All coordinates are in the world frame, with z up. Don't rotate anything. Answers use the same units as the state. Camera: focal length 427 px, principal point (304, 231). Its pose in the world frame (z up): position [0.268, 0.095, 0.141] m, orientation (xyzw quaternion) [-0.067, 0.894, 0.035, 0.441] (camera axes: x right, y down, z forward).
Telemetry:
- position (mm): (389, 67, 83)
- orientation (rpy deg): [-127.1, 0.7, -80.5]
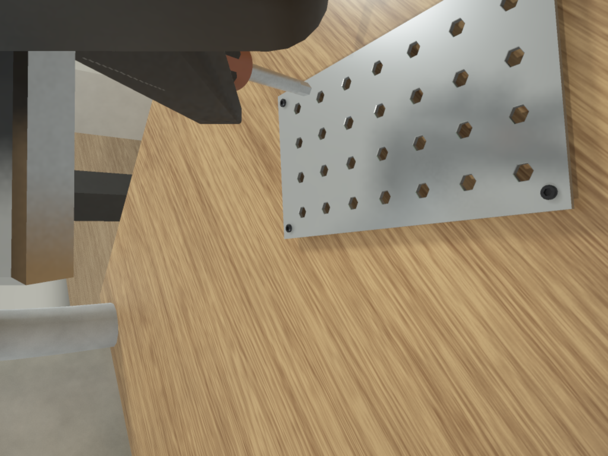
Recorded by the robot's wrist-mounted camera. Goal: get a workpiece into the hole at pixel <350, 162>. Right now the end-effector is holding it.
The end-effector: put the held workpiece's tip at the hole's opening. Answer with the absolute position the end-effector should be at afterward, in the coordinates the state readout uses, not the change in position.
(392, 93, 52)

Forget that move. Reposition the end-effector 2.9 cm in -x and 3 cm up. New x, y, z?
(360, 67, 113)
